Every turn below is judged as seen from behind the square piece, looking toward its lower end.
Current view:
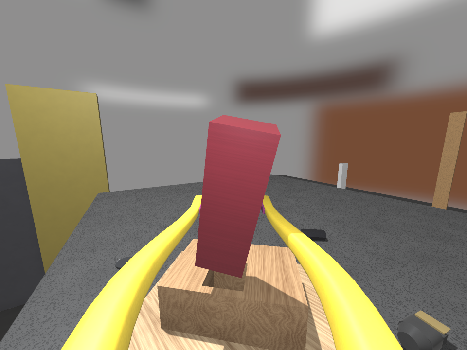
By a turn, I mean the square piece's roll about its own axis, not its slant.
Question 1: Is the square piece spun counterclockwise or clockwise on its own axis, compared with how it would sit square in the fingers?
clockwise
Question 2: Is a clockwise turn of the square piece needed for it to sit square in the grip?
no
